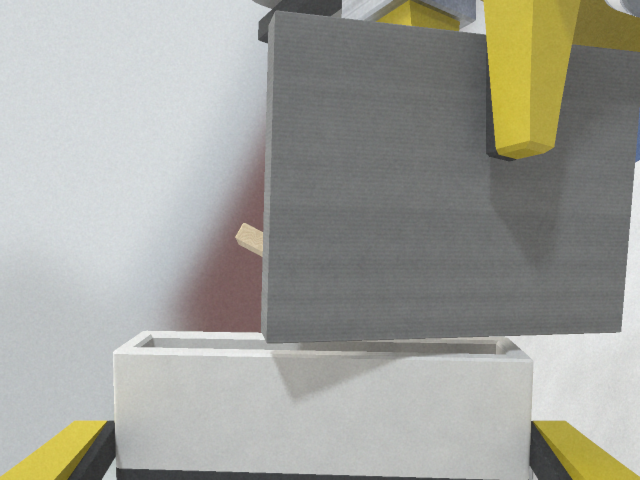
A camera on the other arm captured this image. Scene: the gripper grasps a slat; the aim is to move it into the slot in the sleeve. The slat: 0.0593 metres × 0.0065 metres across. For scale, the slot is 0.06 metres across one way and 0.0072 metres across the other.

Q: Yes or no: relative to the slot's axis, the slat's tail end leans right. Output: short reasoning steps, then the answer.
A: Leading end at (448, 332)
30 mm back along its center line: (459, 142)
If it were straight, that would be at (454, 142)
The difference has a component of 5.4 px right
At about 6.61 px/mm, that's 5.4 / 6.61 = 0.8 mm
Its tail end leans asin(0.8 / 30) = 2° that way, so its leading end points left
=> yes
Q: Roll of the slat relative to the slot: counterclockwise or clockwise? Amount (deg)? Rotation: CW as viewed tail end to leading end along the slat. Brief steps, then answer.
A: Across its leading end, its midline runs from (263, 337) to (606, 328)
Matched to the slot, that would run from (264, 324) to (639, 341)
So it's rolled about 16° counterclockwise
=> counterclockwise, 16°
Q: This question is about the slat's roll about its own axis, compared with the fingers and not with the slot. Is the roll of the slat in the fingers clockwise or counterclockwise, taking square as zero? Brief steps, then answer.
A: Across its leading end, its midline runs from (263, 337) to (606, 328)
Square in the fingers, that would run from (287, 358) to (558, 315)
So it's rolled about 20° clockwise
=> clockwise
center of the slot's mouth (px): (321, 343)
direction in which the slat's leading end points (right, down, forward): [-0.03, 1.00, 0.08]
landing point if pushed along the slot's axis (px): (448, 351)
